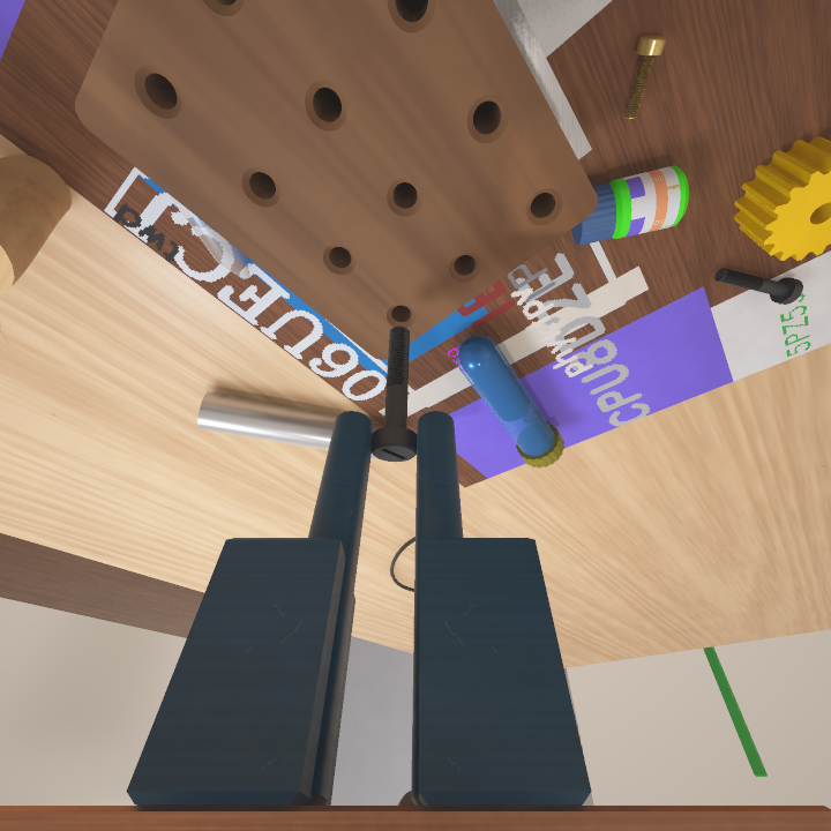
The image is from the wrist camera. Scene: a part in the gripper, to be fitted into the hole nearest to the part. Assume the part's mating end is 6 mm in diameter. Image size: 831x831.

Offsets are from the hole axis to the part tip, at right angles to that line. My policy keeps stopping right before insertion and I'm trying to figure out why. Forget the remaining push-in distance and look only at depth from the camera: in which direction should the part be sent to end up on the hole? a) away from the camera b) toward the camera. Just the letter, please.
a
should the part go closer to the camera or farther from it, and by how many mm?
farther from the camera, 2.6 mm
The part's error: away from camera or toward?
Toward the camera.
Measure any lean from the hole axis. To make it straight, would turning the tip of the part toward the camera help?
No
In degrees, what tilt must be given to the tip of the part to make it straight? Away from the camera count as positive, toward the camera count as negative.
+14°
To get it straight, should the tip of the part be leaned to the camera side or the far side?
Lean it 14° to the far side.
